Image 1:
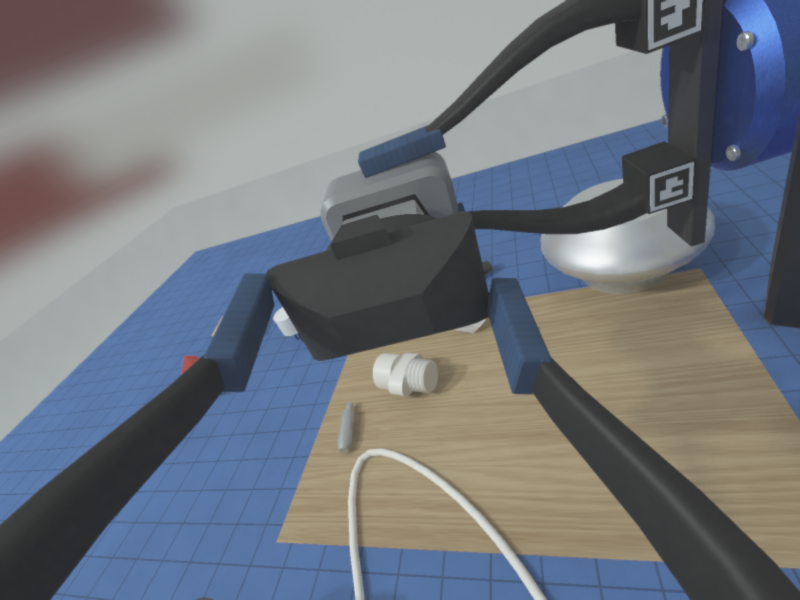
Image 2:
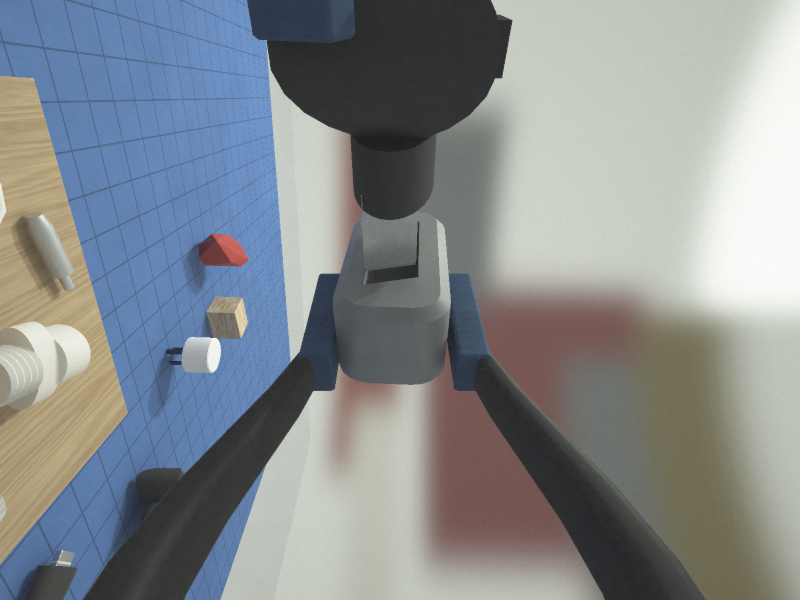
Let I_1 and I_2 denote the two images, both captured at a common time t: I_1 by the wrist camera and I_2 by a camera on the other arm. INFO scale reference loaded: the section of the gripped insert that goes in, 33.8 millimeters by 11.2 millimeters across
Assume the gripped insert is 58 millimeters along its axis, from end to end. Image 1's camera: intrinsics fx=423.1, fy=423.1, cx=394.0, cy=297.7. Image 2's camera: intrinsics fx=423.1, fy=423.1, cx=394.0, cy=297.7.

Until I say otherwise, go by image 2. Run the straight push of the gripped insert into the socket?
Yes. It's lined up and straight, so slide it straight in.
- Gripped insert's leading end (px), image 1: [383, 222]
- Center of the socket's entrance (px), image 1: [383, 219]
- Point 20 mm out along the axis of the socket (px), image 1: [383, 246]
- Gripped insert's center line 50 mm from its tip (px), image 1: [382, 306]
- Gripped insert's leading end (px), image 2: [394, 236]
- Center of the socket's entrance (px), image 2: [394, 245]
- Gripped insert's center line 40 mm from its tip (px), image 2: [394, 53]
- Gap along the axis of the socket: 2.6 mm
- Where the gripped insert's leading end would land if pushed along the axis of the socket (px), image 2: [394, 245]
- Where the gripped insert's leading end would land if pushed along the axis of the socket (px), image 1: [383, 219]
